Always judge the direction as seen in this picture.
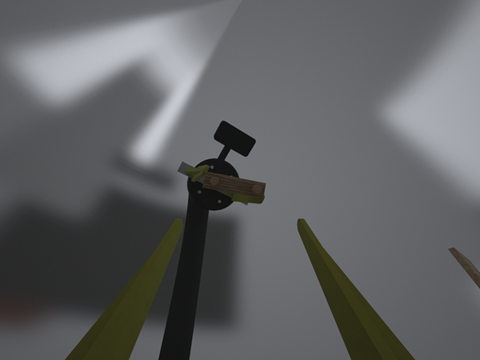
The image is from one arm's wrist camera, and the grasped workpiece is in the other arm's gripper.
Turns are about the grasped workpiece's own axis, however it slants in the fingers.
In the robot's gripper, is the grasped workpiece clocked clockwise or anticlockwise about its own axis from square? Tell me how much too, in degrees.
16° anticlockwise
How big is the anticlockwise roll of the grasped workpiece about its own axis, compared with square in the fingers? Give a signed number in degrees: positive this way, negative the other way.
+16
